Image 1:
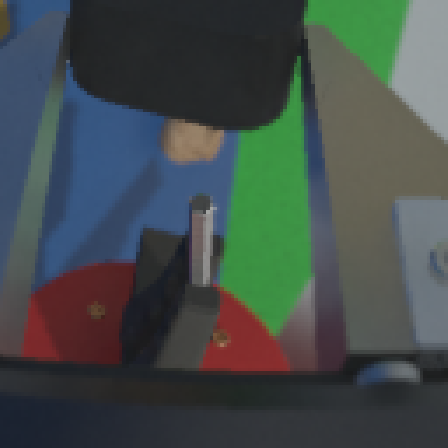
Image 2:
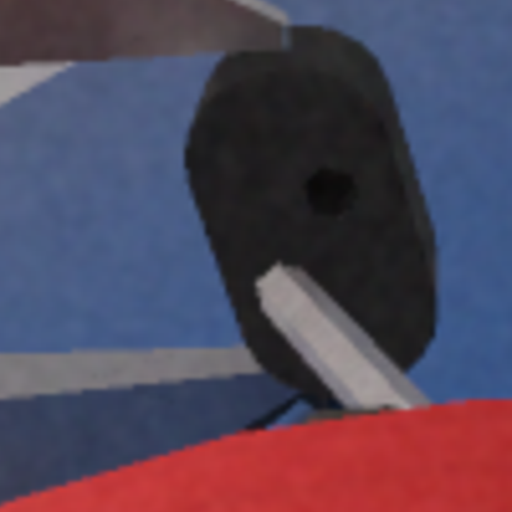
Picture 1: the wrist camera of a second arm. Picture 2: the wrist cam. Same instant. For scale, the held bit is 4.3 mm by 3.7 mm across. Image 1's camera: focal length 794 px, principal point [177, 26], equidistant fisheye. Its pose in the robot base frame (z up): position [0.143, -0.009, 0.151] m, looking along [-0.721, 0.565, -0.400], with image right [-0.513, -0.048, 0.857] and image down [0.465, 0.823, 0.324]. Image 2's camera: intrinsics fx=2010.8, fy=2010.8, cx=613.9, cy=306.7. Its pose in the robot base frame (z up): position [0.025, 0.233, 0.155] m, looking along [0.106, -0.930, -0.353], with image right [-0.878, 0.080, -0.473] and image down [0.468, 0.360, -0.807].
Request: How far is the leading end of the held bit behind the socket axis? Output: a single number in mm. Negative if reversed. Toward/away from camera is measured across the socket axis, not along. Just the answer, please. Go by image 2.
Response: -0.2

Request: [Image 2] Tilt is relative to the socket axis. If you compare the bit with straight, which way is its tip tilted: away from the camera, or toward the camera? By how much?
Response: Away from the camera, 7.1 degrees

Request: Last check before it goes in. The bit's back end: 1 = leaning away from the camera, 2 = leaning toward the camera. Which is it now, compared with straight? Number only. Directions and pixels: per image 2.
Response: 2

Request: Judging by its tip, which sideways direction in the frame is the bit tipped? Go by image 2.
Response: Left

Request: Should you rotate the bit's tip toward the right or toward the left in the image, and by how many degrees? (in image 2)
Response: Toward the right, 17.5°

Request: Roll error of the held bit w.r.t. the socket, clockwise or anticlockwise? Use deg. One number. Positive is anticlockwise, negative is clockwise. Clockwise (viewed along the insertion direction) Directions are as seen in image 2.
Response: -5.0
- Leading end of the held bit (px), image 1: [201, 203]
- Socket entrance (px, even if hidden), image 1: [211, 72]
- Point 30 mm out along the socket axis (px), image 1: [195, 211]
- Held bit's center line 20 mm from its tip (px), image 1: [199, 246]
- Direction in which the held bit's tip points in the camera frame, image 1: [-0.01, -0.60, -0.80]
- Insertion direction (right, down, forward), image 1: [0.06, -0.82, -0.57]
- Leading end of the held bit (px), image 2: [281, 288]
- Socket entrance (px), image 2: [330, 193]
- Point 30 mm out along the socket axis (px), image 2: [314, 321]
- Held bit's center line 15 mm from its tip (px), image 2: [336, 348]
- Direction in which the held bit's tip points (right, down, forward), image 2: [-0.40, -0.29, 0.87]
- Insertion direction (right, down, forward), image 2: [-0.09, -0.37, 0.92]
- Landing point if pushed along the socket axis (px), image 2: [299, 186]
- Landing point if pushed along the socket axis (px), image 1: [216, 85]
